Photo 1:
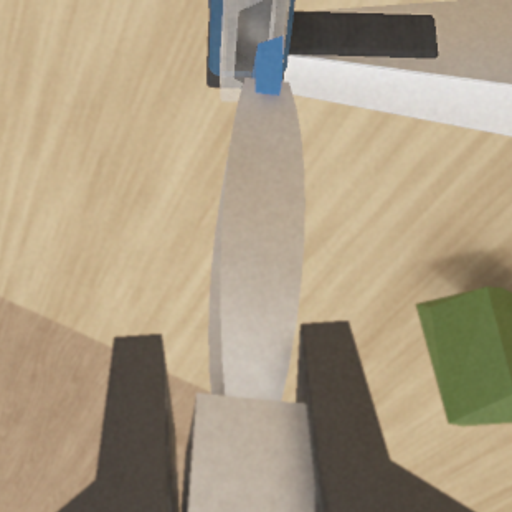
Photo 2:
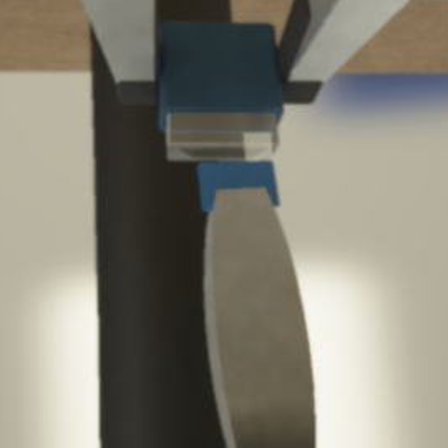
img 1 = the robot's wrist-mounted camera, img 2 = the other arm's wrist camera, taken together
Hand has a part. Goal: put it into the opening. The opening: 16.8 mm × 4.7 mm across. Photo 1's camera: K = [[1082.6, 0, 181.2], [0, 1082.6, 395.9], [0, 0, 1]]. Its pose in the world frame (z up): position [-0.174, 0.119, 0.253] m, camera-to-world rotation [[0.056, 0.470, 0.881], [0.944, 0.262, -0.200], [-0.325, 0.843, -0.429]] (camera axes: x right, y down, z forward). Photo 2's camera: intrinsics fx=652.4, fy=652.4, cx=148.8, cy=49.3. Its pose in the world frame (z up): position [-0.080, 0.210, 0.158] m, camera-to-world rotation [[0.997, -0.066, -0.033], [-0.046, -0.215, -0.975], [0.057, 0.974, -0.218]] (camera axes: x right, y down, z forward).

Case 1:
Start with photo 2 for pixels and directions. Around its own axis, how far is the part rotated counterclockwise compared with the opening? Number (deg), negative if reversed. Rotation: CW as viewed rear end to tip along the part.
-4
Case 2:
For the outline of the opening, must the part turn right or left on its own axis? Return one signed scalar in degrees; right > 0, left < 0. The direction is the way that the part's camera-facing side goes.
-4
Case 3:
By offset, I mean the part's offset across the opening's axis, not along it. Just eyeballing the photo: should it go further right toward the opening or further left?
It should go further left.
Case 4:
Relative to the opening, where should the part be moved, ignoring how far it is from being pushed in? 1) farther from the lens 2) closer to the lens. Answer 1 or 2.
1
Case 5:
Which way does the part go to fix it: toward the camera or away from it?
Away from the camera, 1 mm.
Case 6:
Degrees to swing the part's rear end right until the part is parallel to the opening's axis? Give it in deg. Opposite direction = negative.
-4
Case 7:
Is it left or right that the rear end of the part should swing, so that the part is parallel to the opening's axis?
Left
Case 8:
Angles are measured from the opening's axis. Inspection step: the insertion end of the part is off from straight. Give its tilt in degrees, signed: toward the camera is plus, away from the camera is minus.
4°
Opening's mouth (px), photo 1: x=254, y=46
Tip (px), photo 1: x=263, y=71
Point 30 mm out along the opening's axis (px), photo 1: x=261, y=227
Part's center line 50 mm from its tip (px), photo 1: x=247, y=419
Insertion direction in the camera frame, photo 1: [0.01, -0.86, 0.51]
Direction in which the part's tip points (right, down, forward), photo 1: [0.07, -0.89, 0.45]
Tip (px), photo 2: x=233, y=164
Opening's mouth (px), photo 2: x=222, y=153
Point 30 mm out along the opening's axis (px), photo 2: x=232, y=328
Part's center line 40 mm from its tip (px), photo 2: x=267, y=416
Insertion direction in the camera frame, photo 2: [0.01, -0.86, 0.52]
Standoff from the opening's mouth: 3 mm
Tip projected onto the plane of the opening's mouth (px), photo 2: x=233, y=150
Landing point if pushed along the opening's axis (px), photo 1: x=263, y=57
